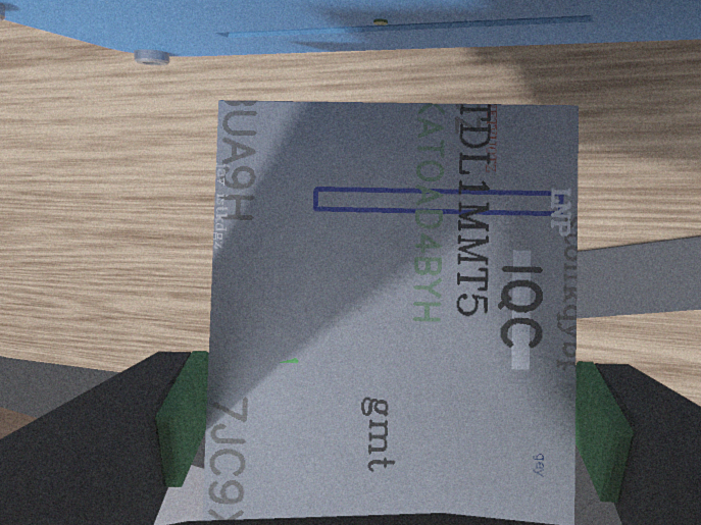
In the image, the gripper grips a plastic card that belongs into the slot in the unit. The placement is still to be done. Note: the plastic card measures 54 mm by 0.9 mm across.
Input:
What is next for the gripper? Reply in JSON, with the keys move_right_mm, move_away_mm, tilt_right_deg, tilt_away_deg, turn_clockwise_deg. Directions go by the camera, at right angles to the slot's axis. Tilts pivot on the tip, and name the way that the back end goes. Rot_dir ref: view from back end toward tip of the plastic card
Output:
{"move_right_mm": -1.4, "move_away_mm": 0.4, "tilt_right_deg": -1, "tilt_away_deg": 15, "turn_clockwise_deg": -17}

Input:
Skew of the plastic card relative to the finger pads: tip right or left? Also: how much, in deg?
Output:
0 degrees

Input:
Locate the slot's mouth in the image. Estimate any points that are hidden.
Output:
[390, 27]

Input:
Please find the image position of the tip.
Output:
[397, 103]

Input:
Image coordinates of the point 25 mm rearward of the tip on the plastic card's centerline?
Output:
[392, 268]

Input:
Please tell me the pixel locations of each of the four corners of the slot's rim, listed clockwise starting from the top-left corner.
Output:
[219, 33], [589, 16], [590, 21], [229, 37]

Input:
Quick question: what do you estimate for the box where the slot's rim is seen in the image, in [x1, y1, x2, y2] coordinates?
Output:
[219, 16, 590, 37]

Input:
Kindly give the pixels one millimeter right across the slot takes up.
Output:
6.8

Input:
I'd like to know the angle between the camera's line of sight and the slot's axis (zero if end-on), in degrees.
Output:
79 degrees

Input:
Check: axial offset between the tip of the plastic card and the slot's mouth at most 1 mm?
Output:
no

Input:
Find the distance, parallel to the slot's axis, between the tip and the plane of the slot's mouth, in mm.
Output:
10.7 mm

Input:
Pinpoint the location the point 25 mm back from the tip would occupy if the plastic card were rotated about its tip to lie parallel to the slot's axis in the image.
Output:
[390, 267]

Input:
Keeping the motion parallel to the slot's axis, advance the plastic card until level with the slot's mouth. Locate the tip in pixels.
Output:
[399, 27]
